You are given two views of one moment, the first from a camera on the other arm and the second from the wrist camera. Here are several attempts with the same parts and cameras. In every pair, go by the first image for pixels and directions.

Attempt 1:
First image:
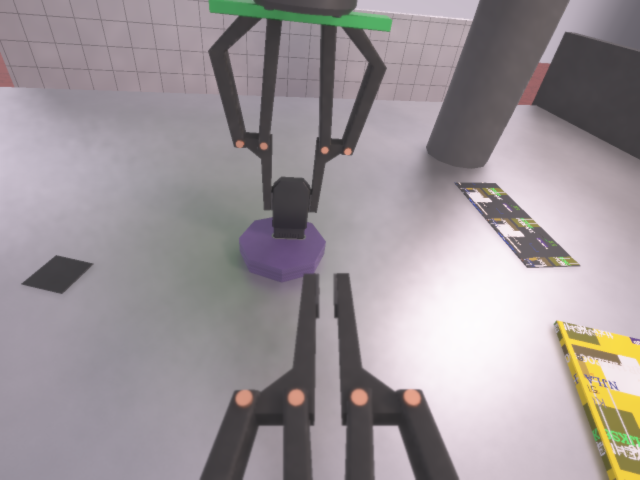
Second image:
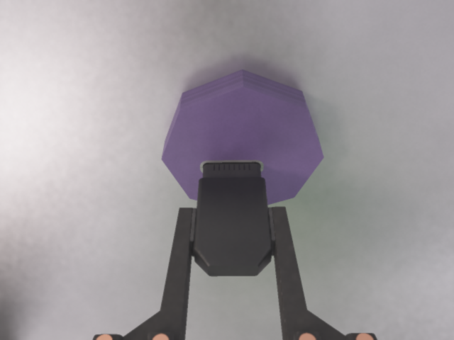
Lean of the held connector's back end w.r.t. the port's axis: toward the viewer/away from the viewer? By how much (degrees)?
0 degrees
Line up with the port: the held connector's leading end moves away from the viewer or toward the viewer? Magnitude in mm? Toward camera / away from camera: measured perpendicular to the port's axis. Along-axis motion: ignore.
0.0 mm
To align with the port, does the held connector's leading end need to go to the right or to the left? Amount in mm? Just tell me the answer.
0.0 mm

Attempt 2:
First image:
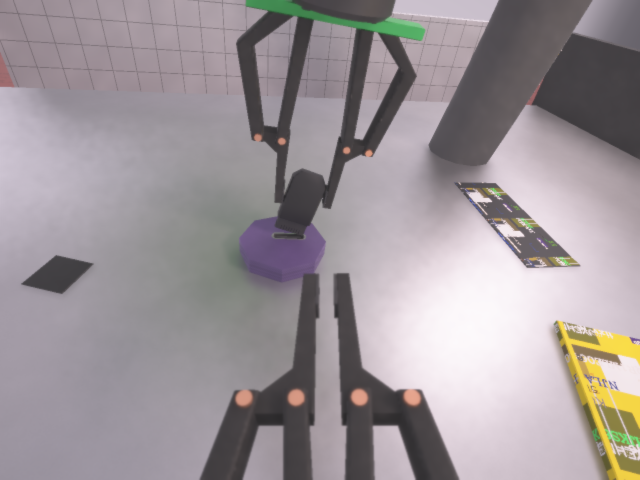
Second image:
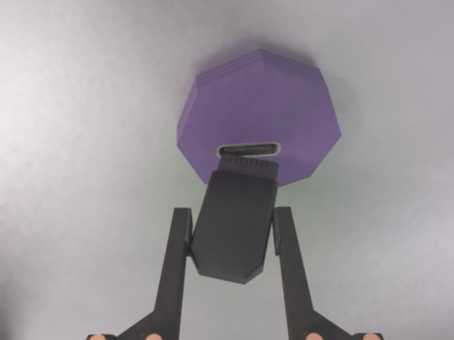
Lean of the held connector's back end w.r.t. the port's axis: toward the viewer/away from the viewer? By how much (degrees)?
9 degrees away
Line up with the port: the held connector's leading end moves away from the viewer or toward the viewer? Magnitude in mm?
2.3 mm toward
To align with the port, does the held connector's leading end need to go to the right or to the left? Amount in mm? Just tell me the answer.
0.2 mm right

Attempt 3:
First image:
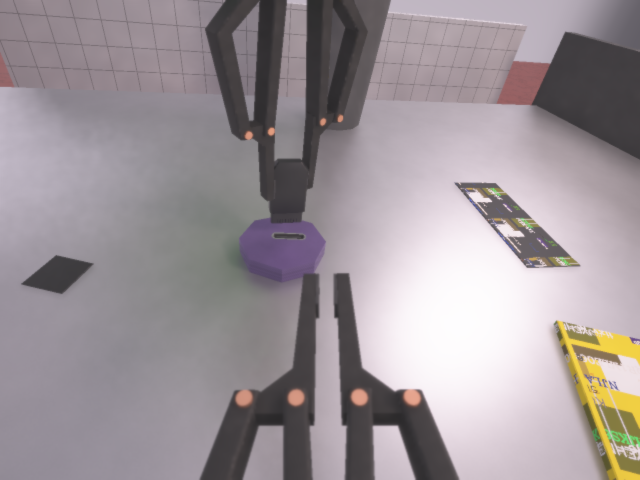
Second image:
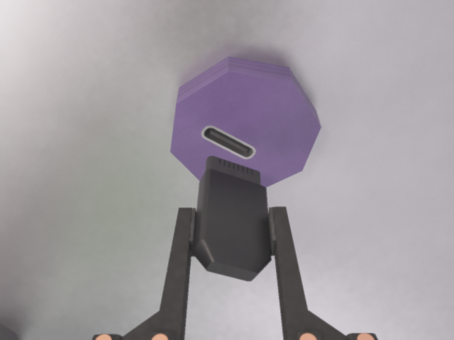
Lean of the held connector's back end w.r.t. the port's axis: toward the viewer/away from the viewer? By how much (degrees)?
2 degrees away
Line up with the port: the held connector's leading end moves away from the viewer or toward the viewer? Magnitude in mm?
0.9 mm toward
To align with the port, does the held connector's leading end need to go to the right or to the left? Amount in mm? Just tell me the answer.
2.7 mm right

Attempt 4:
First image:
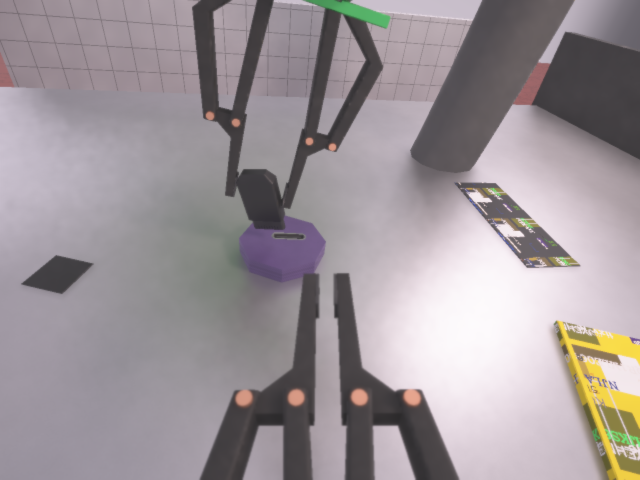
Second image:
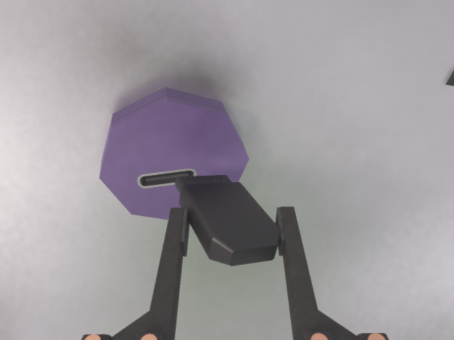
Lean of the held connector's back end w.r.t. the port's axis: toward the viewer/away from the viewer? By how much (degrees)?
6 degrees toward
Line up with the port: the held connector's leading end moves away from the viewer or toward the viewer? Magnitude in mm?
5.7 mm away
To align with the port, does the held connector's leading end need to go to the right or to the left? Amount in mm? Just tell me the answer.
14.5 mm right

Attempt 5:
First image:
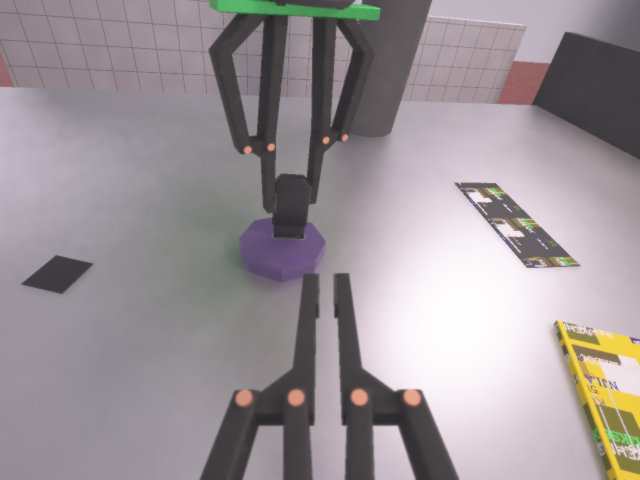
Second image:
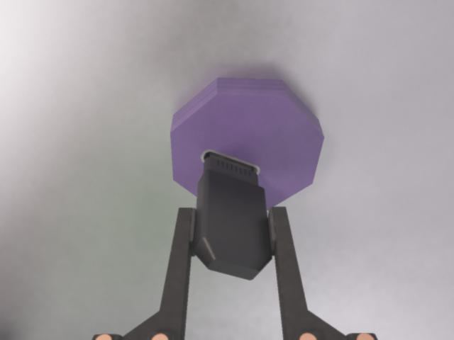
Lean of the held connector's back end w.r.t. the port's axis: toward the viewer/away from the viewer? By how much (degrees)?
0 degrees
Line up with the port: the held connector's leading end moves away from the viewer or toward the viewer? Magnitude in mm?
0.0 mm
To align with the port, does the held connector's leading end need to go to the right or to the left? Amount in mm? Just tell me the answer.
0.1 mm right
